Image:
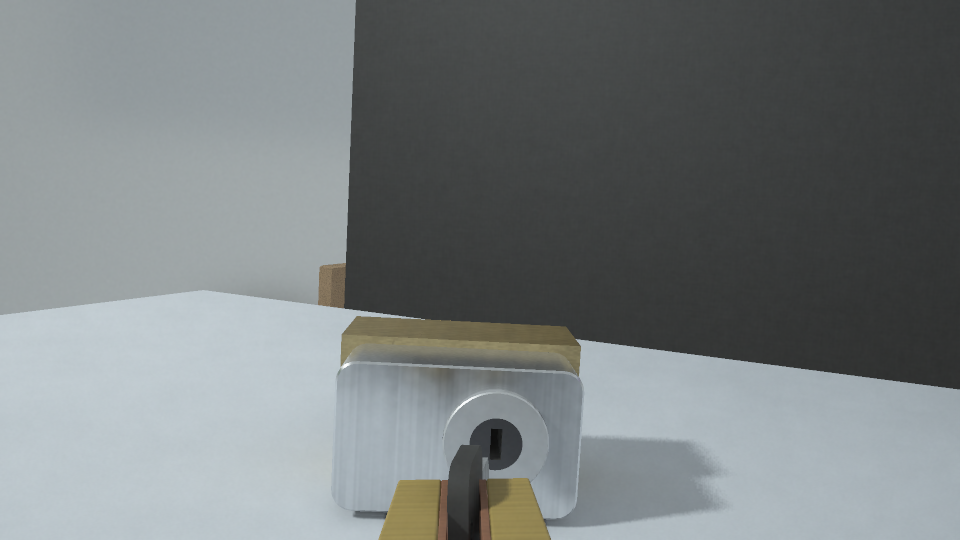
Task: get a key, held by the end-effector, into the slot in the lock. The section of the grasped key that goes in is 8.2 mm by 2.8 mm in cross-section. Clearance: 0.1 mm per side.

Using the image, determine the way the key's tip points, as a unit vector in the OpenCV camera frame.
[0.11, -0.02, 0.99]
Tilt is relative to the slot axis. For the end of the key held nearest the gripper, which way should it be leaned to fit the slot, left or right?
right
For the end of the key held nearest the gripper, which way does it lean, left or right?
left
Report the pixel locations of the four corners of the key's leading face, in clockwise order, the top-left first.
[477, 466], [489, 466], [489, 477], [477, 477]
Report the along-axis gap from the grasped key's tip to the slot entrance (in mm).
28.9
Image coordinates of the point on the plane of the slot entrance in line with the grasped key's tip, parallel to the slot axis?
[480, 433]
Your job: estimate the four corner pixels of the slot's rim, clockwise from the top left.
[491, 428], [502, 429], [500, 460], [489, 459]
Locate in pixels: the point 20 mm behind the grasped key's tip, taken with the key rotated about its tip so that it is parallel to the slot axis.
[485, 506]
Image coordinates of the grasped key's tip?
[483, 471]
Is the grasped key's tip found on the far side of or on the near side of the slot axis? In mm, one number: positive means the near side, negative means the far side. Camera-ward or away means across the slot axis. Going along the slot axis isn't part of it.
3.4
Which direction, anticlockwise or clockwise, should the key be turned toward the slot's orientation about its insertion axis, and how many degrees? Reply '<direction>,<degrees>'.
clockwise,3.5
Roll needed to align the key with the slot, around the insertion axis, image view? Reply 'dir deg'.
cw 3.5
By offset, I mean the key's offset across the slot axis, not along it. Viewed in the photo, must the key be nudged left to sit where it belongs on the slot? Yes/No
No
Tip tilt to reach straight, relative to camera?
5.4° toward the camera.
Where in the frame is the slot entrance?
[495, 444]
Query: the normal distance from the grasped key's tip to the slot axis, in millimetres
5.2
